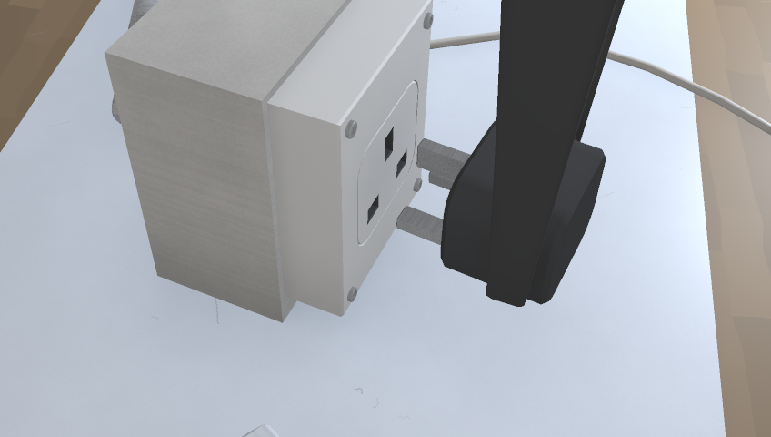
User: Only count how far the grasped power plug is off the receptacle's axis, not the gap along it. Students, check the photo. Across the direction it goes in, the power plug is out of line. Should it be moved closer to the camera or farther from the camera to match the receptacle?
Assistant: Farther

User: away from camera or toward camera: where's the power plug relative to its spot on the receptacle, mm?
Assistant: toward camera, 1.9 mm

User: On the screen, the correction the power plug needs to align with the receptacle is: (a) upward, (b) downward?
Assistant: (b) downward

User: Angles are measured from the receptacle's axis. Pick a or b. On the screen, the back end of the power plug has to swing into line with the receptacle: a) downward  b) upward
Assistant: b

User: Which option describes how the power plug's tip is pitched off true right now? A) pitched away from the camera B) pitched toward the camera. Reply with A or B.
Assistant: A

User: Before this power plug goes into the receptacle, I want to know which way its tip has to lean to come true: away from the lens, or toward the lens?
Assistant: Toward the lens
